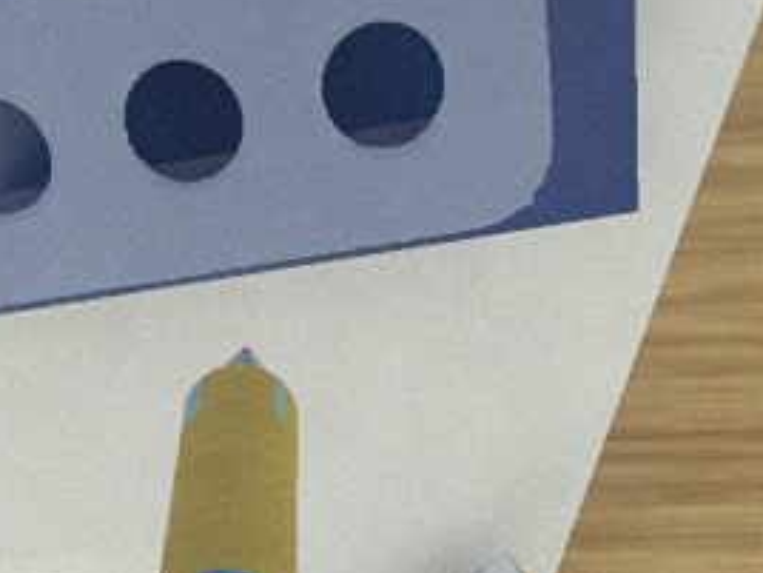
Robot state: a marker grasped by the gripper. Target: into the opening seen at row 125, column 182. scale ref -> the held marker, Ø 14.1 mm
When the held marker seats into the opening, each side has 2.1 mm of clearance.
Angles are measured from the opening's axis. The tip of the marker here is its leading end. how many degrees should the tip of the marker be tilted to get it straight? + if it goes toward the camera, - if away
+2°
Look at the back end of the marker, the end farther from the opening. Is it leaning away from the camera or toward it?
Toward it
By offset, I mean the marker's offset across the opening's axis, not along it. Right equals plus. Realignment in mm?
-16 mm
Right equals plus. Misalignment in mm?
16 mm
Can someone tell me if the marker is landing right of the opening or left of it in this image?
It's landing right of it.
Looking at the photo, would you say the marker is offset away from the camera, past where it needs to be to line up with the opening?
Yes
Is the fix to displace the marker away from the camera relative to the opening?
No
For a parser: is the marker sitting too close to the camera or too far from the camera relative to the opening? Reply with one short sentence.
It is too far from the camera.
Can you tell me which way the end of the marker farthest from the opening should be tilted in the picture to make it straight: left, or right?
Left
